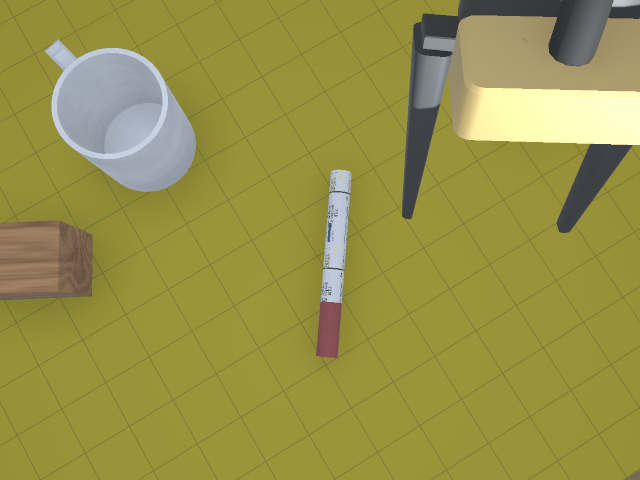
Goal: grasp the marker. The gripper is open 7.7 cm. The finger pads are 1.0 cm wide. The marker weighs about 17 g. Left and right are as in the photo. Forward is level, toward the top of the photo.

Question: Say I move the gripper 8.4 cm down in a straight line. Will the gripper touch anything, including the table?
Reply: No
